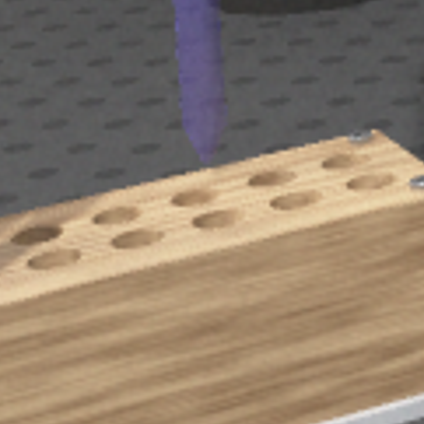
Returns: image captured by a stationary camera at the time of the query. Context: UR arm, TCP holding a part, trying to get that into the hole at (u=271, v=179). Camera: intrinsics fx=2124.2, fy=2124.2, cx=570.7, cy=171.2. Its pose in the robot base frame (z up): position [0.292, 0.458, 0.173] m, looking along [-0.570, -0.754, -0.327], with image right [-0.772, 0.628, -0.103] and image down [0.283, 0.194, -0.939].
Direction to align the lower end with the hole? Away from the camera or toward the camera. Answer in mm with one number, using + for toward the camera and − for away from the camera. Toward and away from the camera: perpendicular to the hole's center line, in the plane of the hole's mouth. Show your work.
Lower end at (206, 160), hole at (271, 179)
Gap along the axis ≈ 3.4 mm
Pushed straight in, it lands at (209, 176)
Its miss has a component of 12.2 px away from the camera
Scale that way ≈ 1.58 px/mm
Offset = 12.2 / 1.58 = 7.7 mm
Final answer: 7.7

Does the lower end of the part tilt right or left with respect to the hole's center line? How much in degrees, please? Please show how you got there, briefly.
Lower end at (206, 160)
20 mm back along its center line: (200, 63)
If it were straight, that would be at (190, 63)
The difference has a component of 10.1 px right
At about 5.23 px/mm, that's 10.1 / 5.23 = 1.9 mm
Its tail end leans asin(1.9 / 20) = 5° that way, so its lower end points left
Final answer: Left, 5 degrees

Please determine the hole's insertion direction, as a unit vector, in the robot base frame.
[0.00, 0.00, -1.00]

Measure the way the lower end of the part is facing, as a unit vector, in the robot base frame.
[0.08, -0.06, -1.00]
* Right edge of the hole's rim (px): (296, 175)
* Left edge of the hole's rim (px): (246, 183)
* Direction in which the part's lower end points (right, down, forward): [0.00, 0.94, 0.33]
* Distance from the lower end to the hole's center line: 14.2 mm
